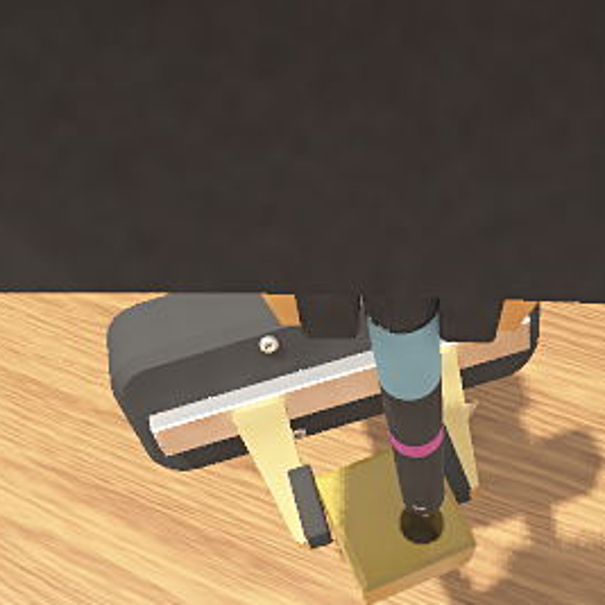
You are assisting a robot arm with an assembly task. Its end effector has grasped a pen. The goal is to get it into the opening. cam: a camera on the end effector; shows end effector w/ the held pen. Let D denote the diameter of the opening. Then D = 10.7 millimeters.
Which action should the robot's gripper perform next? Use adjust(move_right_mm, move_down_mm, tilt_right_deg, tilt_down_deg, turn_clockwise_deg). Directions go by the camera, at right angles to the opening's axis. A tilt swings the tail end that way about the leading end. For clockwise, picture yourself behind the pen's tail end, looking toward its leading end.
adjust(-0.2, -2.4, 4, -1, 0)
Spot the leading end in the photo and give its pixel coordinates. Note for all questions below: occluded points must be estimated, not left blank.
[425, 515]
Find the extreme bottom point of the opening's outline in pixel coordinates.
[422, 543]
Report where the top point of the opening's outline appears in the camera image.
[421, 500]
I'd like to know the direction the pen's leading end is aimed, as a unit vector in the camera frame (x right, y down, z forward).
[0.05, 0.38, 0.92]
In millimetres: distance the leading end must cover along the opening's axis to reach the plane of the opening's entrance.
Unclear when looking along the axis: roughly 1 to 22 mm. A side view would settle it.
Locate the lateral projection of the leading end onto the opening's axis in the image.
[424, 505]
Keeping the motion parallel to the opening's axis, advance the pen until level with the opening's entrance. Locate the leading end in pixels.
[423, 531]
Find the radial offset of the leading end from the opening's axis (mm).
2 mm
